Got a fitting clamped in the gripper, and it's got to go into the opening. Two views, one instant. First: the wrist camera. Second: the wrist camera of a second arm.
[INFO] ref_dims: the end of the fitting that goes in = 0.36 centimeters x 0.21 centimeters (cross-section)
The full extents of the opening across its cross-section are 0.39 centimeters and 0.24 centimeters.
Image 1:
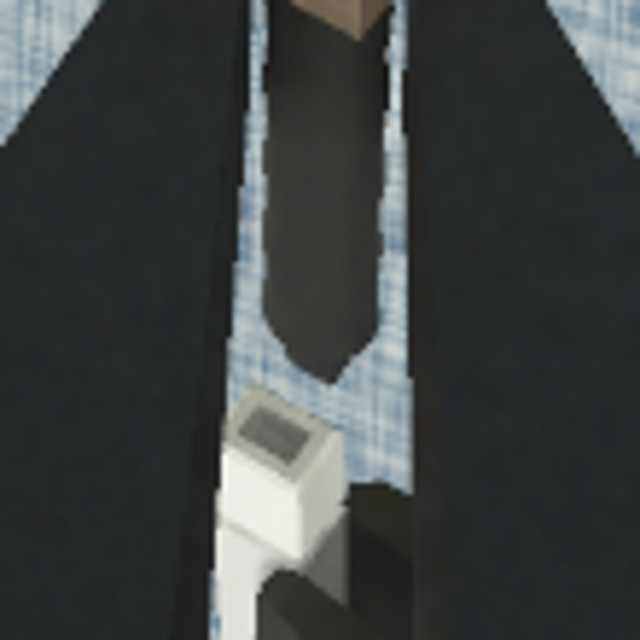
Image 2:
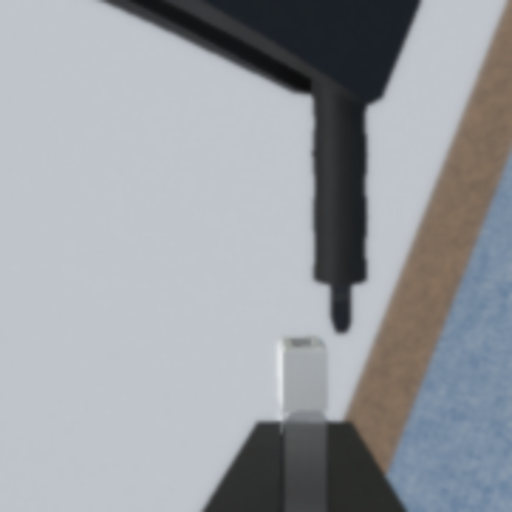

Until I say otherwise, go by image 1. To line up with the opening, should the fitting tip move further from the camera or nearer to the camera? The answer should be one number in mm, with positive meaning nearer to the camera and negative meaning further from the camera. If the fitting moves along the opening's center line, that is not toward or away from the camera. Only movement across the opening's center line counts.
3.4
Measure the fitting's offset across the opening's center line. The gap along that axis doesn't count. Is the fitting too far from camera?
Yes
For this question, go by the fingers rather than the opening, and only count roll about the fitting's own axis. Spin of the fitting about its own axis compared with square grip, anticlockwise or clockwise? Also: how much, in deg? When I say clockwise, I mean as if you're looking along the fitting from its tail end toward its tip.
clockwise, 32 deg
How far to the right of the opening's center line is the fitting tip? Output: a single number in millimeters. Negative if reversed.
2.8
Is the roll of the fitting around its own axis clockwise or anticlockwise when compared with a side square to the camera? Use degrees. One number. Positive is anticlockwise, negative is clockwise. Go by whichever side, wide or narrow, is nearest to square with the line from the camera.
-32
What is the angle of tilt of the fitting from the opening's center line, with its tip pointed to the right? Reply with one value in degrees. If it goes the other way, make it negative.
-2
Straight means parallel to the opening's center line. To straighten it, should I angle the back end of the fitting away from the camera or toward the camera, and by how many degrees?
Away from the camera, 2 degrees
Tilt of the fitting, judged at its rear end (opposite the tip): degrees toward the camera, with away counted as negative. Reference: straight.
2°
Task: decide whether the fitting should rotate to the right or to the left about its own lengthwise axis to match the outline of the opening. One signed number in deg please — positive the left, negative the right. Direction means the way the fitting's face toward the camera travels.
-1
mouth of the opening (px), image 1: (274, 433)
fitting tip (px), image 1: (318, 368)
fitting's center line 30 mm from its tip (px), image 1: (326, 52)
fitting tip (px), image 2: (340, 330)
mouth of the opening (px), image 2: (302, 342)
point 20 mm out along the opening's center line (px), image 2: (300, 165)
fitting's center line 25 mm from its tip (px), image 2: (339, 110)
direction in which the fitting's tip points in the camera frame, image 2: [0.01, 0.99, 0.15]
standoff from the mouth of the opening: 1.2 mm
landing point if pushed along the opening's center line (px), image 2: (340, 341)
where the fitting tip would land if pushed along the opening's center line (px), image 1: (319, 380)
